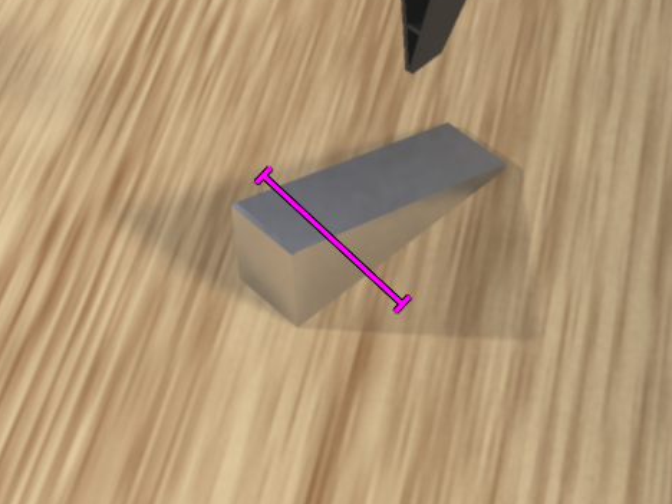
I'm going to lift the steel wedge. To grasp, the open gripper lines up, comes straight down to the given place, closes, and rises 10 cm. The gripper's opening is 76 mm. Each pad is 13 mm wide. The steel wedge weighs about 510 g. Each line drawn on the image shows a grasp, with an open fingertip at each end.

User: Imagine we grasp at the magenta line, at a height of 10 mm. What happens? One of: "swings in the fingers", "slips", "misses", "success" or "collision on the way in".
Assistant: success
